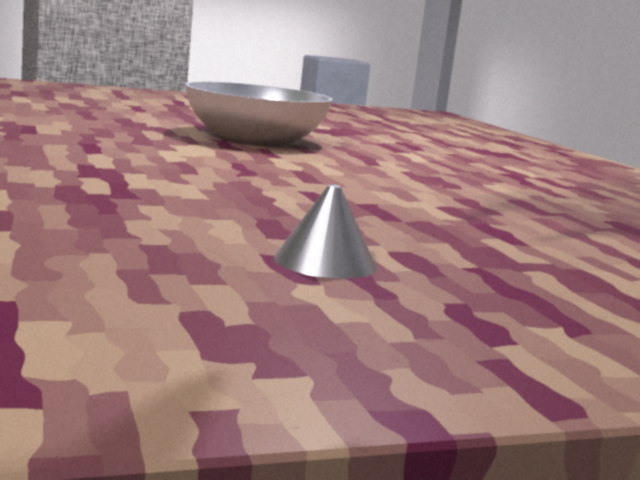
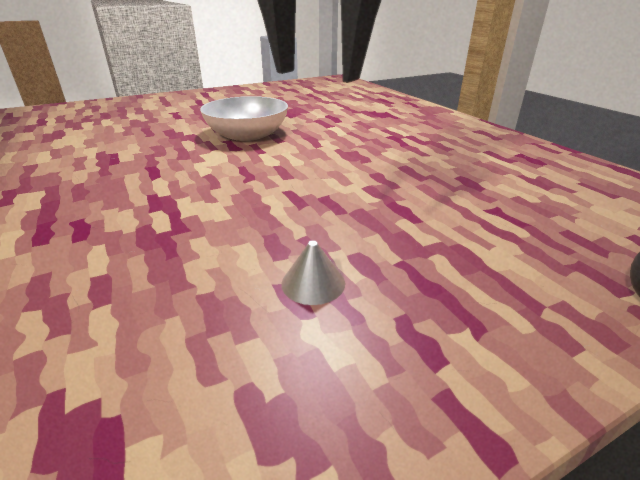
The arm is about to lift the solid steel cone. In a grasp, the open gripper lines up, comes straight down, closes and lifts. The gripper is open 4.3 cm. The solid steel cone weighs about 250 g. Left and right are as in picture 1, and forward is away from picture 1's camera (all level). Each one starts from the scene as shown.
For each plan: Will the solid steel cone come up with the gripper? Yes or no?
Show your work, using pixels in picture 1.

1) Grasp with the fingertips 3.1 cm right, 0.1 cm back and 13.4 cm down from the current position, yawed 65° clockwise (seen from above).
Open fingertips: (390, 233) and (408, 216)
Their height above the table: 2.6 cm
Way in: clear.
Between the pads: nothing. They close 1.8 cm to the side of it.
Answer: No

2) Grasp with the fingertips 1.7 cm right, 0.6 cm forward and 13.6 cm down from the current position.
Open fingertips: (337, 212) and (404, 232)
Their height above the table: 2.4 cm
Way in: a finger hits the solid steel cone at (330, 196).
Answer: No
